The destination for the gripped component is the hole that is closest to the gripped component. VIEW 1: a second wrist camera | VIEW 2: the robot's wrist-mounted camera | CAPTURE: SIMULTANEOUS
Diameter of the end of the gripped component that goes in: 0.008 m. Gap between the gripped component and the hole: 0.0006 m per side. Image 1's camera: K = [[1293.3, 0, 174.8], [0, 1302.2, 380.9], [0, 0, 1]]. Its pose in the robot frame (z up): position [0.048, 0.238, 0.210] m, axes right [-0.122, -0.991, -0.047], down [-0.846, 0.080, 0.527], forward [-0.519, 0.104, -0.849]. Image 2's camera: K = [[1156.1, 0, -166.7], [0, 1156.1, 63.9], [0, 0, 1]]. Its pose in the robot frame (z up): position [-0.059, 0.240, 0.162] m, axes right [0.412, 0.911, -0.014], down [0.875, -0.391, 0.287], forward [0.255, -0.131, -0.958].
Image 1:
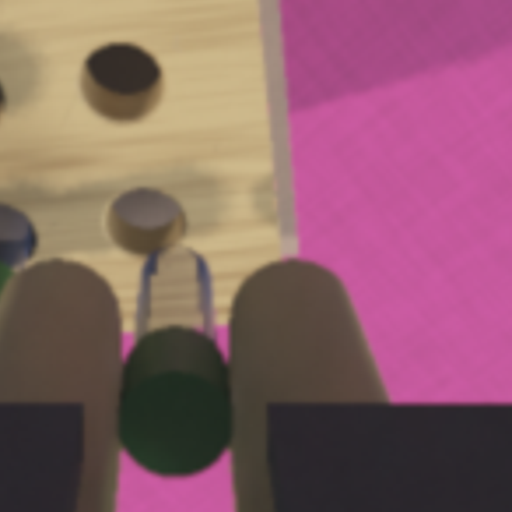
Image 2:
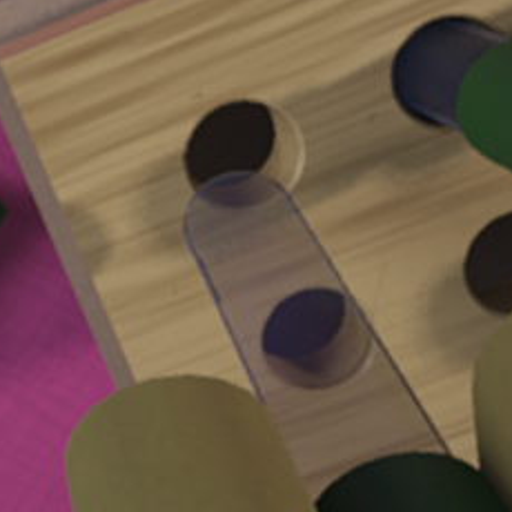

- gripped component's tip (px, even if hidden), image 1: (175, 277)
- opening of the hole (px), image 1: (144, 223)
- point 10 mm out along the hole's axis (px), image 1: (139, 272)
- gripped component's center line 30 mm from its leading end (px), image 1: (175, 383)
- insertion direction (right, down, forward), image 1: [0.03, -0.62, 0.78]
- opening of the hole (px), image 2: (243, 155)
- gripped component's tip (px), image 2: (234, 213)
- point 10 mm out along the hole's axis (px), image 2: (282, 190)
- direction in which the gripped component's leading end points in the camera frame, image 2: [0.01, -0.45, 0.90]
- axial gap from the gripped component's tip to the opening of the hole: 11 mm
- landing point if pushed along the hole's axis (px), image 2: (196, 171)
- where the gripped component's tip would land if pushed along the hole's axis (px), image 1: (178, 222)
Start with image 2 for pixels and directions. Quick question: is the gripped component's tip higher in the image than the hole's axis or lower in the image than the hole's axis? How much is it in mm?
lower, 1 mm
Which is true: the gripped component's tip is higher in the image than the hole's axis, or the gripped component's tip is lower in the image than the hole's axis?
lower
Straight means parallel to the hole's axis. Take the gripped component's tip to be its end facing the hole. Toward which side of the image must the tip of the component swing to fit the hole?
Right
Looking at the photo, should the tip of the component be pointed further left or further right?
It should be pointed further right.
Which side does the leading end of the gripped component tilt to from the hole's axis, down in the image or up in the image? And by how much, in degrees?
up, 16°
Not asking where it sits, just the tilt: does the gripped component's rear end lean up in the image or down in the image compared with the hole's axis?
down
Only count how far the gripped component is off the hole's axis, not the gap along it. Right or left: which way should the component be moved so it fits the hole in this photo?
right
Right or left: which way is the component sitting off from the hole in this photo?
left
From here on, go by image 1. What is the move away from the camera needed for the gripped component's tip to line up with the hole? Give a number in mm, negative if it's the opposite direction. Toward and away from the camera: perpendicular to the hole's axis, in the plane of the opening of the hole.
1
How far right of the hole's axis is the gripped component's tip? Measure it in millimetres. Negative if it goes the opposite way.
4
